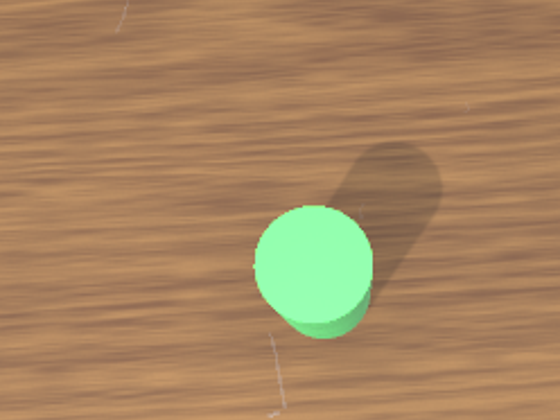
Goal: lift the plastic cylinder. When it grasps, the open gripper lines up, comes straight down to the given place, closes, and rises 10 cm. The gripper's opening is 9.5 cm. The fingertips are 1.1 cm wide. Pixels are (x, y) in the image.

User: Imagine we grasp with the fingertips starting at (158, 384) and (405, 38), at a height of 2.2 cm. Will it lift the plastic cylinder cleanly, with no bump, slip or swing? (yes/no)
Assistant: no
